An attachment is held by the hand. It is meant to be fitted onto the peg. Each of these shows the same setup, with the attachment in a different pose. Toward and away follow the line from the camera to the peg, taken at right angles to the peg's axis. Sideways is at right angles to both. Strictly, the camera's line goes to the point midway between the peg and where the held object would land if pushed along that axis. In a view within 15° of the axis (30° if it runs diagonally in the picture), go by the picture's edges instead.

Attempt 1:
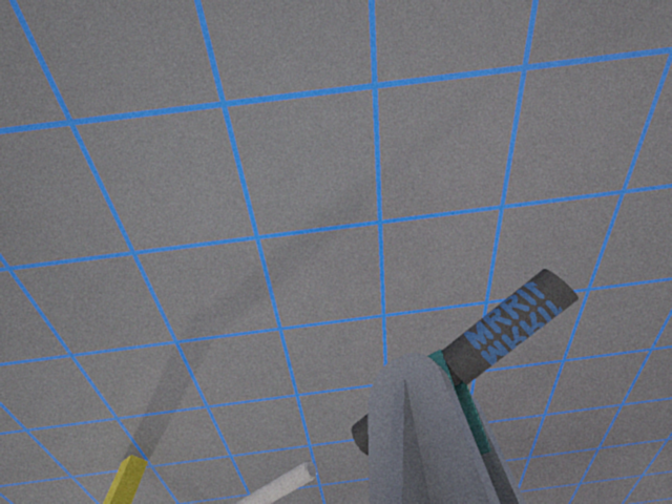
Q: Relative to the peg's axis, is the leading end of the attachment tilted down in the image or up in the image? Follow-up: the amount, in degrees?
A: Down, 7 deg
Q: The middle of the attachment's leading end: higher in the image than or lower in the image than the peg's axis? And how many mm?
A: 0 mm

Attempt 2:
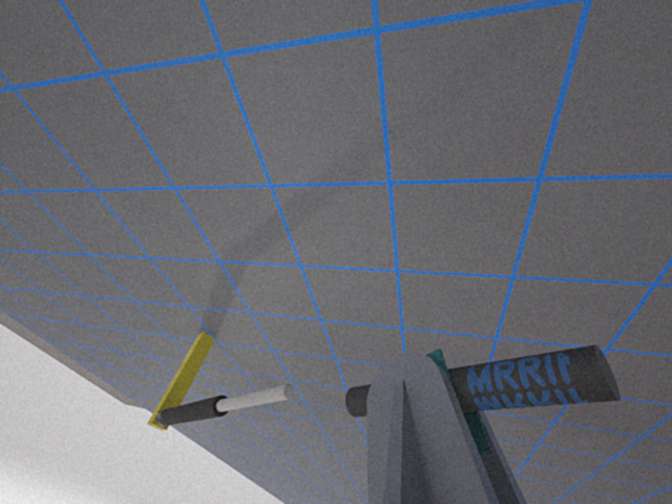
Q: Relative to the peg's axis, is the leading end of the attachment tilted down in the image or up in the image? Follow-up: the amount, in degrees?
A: Up, 1 deg
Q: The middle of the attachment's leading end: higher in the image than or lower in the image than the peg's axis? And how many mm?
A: Lower, 7 mm

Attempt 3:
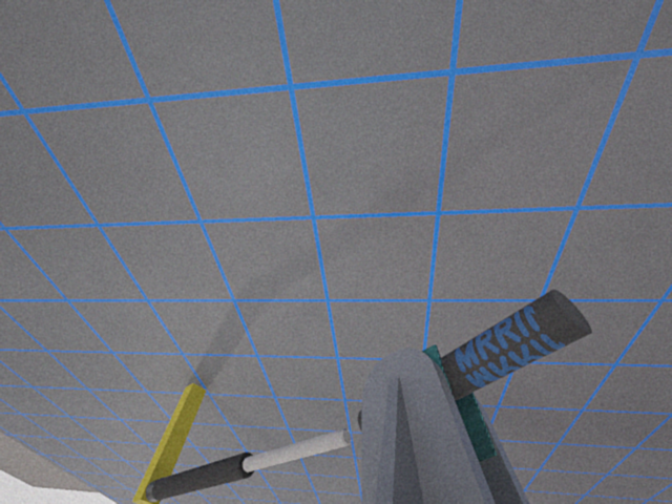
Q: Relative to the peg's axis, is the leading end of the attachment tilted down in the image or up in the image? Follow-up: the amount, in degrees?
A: Down, 8 deg
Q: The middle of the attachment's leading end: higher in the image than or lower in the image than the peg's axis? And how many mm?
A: Higher, 2 mm

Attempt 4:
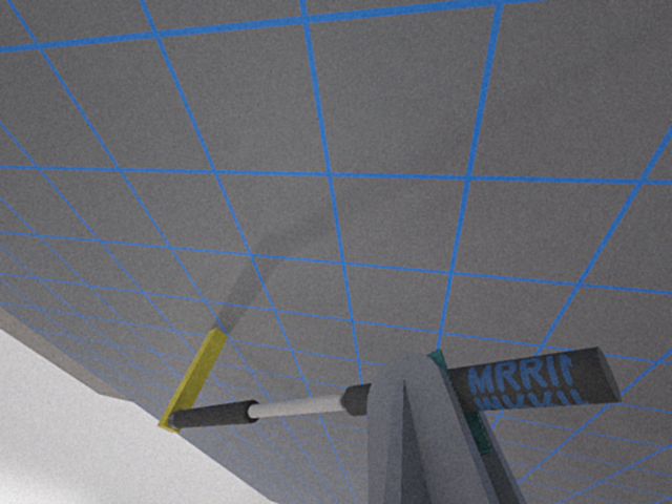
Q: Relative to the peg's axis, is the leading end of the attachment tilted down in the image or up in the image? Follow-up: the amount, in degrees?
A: 0 deg
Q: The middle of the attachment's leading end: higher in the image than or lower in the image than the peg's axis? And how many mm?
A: 0 mm

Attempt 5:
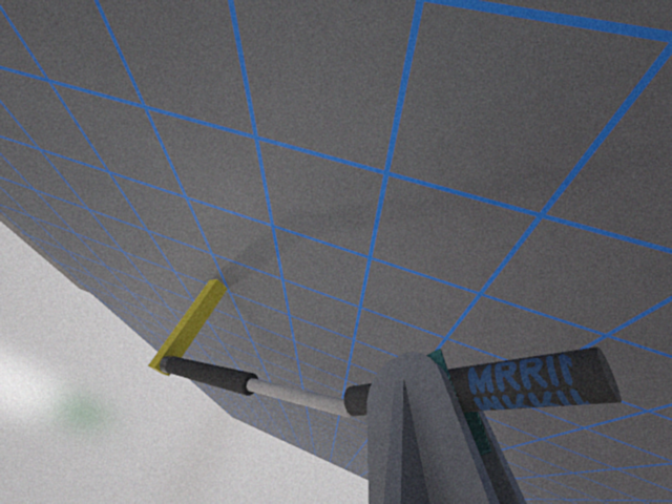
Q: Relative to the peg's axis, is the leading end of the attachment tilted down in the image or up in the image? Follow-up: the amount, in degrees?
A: Down, 13 deg
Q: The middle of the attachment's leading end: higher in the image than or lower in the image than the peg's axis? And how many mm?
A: Higher, 3 mm

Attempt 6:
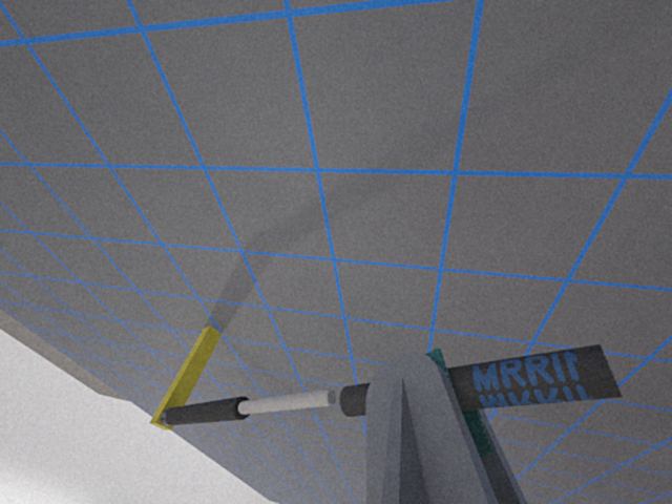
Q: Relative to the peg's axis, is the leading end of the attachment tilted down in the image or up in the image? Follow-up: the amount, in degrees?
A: 0 deg
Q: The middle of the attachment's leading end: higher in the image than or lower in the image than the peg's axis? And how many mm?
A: Lower, 2 mm
